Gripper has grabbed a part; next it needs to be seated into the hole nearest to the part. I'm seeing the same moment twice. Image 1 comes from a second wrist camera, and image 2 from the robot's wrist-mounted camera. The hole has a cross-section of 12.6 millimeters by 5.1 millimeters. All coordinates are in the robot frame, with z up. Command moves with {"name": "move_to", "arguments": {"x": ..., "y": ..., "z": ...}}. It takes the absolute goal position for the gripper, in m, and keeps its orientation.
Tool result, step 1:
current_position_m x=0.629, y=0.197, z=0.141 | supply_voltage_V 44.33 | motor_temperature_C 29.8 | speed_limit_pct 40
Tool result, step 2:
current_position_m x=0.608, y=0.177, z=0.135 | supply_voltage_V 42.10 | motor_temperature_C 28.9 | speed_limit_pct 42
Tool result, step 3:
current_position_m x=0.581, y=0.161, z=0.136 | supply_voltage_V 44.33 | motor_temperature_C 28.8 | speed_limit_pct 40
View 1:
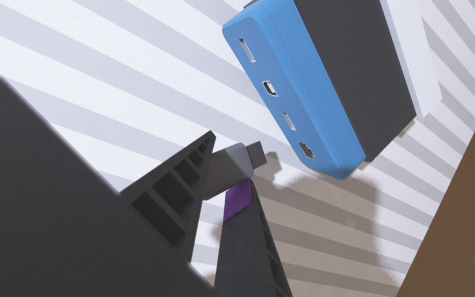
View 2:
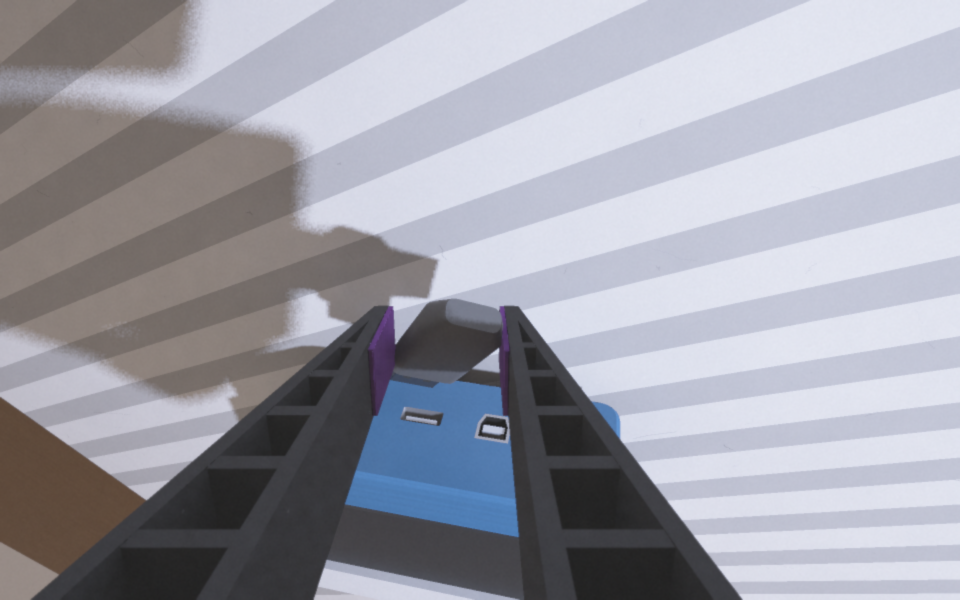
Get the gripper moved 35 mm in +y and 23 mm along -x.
{"name": "move_to", "arguments": {"x": 0.558, "y": 0.196, "z": 0.136}}
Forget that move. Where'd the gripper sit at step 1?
x=0.629, y=0.197, z=0.141
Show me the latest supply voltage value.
44.33 V
